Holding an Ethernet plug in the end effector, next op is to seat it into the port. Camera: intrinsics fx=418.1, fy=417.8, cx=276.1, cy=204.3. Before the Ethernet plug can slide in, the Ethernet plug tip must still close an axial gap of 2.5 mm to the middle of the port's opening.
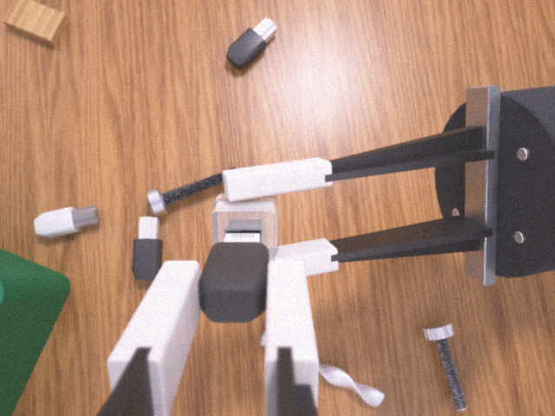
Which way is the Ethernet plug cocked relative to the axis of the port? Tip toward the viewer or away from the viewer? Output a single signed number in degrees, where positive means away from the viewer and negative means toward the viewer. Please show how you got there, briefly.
If it were straight, the Ethernet plug would be seen about 19° from end-on
It's seen about 23° from end-on
Its back end leans 23 - 19 = 4° away from the viewer, so its tip points toward the viewer
=> -4

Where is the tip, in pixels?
(243,242)

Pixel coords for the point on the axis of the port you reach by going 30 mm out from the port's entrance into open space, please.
(237,273)

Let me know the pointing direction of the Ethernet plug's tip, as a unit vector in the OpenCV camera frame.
[0.00, -0.30, 0.95]

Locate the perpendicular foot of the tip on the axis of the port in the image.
(243,242)

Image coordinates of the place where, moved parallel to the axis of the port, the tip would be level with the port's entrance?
(243,240)
